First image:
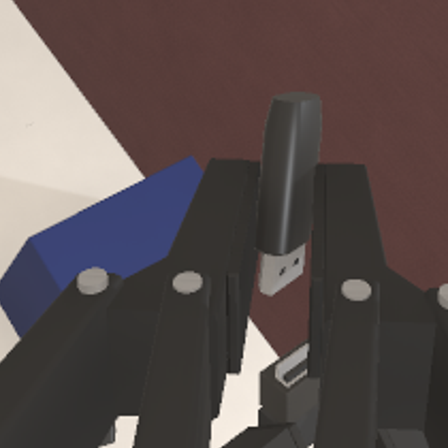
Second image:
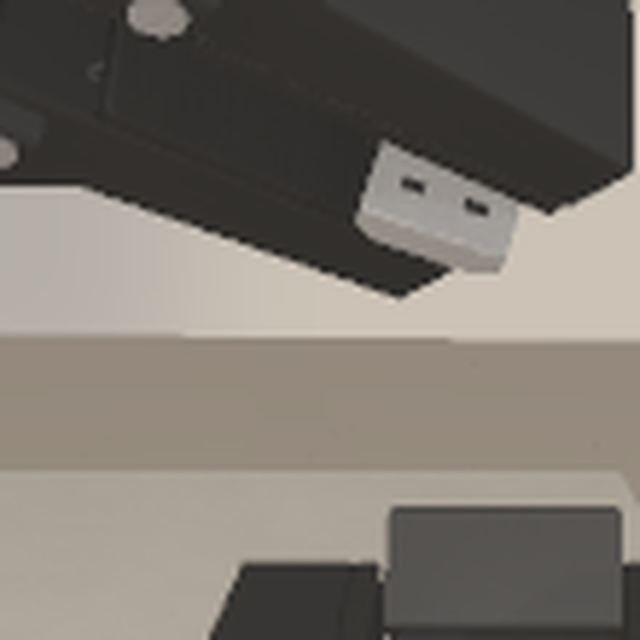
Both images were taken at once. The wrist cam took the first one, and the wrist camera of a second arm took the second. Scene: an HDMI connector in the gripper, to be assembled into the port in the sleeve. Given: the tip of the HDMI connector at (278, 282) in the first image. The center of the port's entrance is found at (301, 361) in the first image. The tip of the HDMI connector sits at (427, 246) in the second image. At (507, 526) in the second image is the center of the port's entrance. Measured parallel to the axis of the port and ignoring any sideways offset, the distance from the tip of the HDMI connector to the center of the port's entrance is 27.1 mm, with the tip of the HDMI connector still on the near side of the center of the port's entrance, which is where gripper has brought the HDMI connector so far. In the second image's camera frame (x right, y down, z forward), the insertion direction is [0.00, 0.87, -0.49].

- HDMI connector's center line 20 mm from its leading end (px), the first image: (287, 194)
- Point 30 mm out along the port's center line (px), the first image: (305, 256)
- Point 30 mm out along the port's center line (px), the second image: (513, 216)
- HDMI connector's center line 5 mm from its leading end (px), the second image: (441, 203)
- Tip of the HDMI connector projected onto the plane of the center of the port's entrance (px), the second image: (415, 527)
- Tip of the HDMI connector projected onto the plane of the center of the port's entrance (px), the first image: (277, 378)

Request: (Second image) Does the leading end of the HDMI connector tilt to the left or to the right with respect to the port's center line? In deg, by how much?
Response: 13 deg left

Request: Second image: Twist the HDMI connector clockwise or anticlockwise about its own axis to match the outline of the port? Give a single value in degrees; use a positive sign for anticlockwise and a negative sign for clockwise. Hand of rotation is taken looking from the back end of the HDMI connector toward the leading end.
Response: -16

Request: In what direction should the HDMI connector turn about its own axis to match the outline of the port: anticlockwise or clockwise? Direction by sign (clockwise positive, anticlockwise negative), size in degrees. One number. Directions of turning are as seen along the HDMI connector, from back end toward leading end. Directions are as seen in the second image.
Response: 16

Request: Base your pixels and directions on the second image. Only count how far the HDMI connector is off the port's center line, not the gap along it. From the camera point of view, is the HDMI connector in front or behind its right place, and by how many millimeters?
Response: Behind, 0.8 mm

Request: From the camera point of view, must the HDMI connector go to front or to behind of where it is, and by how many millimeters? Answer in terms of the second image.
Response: To front, 0.8 mm

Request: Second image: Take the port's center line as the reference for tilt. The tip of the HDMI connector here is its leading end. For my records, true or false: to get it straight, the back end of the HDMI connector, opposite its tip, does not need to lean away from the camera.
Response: True

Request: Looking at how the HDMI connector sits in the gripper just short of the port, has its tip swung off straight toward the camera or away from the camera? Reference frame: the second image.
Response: Its tip has swung 5° toward the camera.

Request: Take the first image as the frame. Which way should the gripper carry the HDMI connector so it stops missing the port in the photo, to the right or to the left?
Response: It should carry it to the right.

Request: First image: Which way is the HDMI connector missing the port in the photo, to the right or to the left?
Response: It's missing it to the left.
